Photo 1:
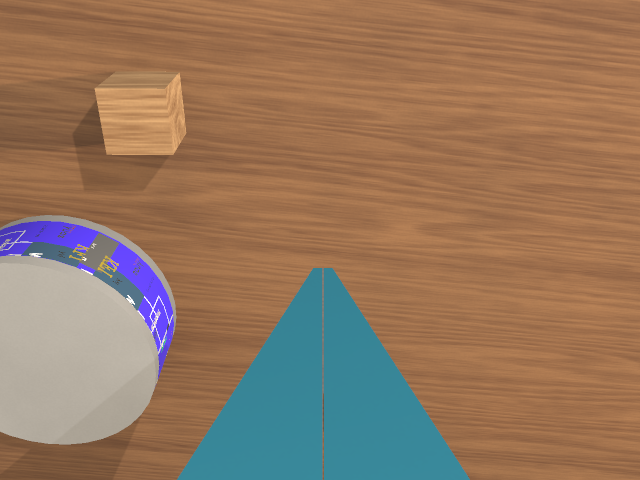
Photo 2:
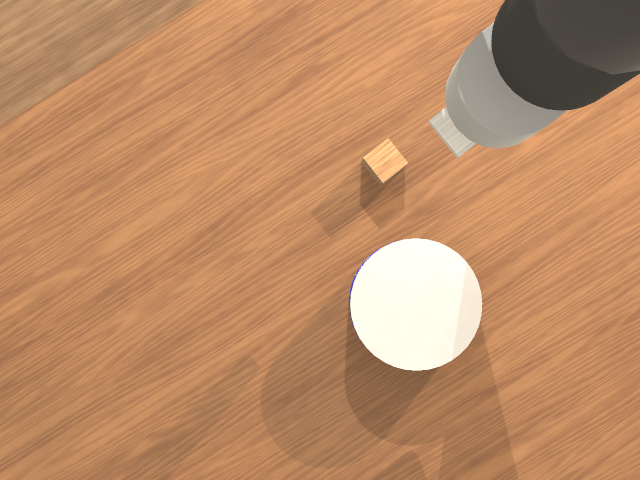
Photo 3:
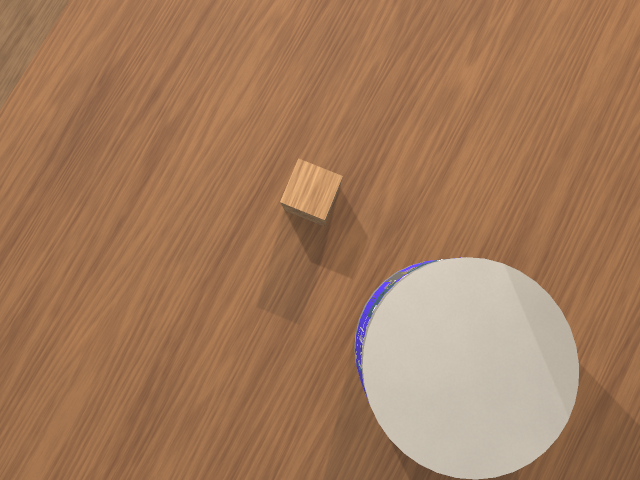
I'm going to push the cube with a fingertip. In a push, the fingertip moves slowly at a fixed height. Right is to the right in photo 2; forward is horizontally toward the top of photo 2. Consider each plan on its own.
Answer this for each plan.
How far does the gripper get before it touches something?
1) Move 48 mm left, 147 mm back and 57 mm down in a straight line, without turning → About 146 mm
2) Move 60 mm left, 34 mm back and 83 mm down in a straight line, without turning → About 84 mm
